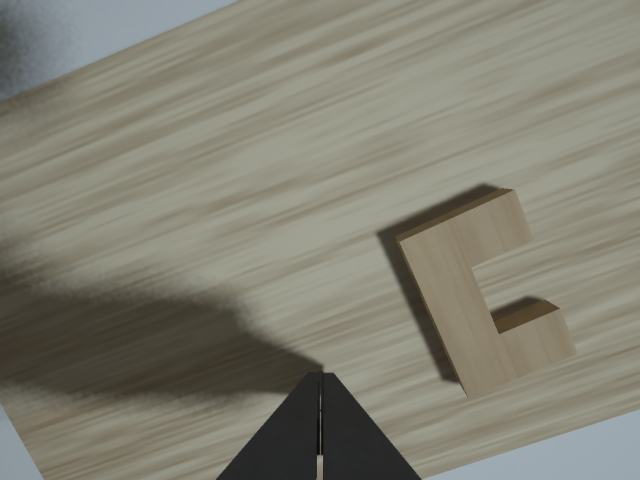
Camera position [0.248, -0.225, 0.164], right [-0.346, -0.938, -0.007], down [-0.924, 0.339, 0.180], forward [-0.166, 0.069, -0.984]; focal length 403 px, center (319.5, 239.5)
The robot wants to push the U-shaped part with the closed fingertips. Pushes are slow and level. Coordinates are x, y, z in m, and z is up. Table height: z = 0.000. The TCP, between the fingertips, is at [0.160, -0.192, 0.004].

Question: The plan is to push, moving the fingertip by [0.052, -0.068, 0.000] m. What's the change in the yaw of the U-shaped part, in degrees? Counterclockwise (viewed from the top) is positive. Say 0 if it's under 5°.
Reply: -25

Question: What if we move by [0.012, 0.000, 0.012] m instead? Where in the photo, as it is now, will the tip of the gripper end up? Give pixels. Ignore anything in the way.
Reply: [310, 377]

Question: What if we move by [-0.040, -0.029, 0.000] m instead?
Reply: [414, 443]

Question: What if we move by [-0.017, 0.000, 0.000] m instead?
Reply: [333, 419]
